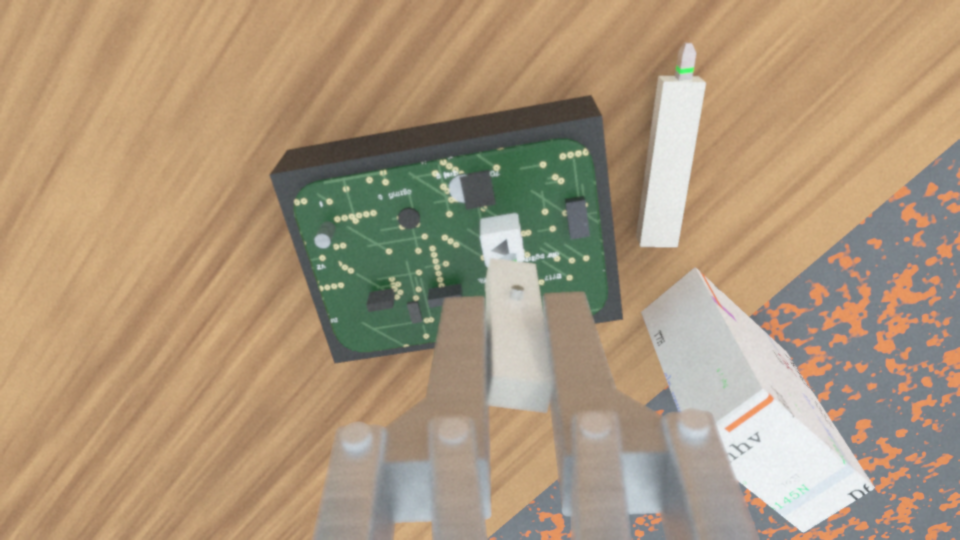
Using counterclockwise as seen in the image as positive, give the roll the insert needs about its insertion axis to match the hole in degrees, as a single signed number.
19
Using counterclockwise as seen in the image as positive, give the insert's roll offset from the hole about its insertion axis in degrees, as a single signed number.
-19
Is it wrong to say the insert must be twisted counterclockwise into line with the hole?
No
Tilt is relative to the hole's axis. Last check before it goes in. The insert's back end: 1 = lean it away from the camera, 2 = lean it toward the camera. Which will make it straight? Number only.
1
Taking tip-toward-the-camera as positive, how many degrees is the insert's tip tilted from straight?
-2 degrees
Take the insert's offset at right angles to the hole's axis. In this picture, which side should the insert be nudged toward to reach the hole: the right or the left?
It should be nudged toward the left.
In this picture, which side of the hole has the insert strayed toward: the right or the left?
It has strayed toward the right.
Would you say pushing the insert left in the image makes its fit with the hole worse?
No
